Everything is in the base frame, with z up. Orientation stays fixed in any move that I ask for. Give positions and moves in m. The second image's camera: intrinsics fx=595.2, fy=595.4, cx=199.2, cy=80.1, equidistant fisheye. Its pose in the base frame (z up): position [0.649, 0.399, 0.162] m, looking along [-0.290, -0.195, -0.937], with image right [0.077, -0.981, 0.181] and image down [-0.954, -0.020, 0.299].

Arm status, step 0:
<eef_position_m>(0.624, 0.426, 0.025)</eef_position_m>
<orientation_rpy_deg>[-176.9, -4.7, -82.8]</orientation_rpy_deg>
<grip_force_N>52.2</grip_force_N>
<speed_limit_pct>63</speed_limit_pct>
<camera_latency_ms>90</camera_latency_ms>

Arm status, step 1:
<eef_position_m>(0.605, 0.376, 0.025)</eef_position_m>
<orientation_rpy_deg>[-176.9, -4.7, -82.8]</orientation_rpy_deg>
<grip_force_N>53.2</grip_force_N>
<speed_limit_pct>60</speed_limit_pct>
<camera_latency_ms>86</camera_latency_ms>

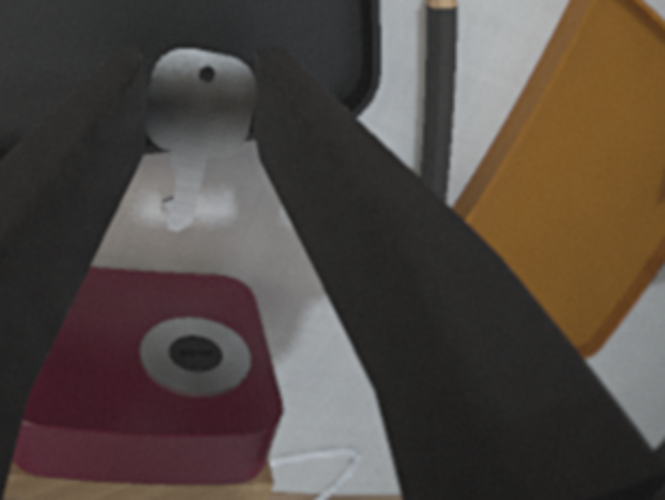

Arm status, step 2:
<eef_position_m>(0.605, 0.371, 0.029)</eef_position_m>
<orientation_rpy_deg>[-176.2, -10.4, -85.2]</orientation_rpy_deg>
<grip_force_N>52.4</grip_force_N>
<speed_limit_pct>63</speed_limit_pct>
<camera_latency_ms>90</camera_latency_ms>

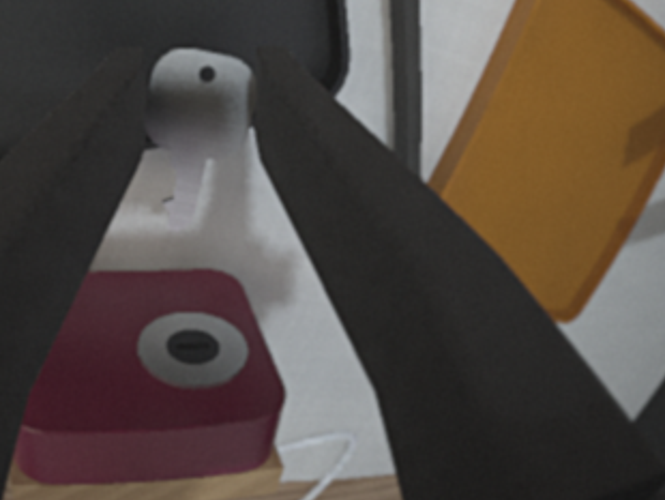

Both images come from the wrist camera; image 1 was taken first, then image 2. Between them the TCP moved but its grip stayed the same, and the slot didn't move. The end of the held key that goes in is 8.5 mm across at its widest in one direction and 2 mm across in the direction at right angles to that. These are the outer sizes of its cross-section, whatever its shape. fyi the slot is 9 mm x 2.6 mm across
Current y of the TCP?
0.371 m
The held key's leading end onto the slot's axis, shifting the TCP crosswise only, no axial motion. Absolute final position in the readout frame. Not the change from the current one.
(0.605, 0.365, 0.037)
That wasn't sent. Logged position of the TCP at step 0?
(0.624, 0.426, 0.025)
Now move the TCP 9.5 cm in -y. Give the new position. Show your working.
Now at (0.605, 0.371, 0.029)
Move by (0.000, -0.095, 0.000)
x: 0.605 + 0.000 = 0.605
y: 0.371 - 0.095 = 0.276
z: 0.029 + 0.000 = 0.029
Final answer: (0.605, 0.276, 0.029)
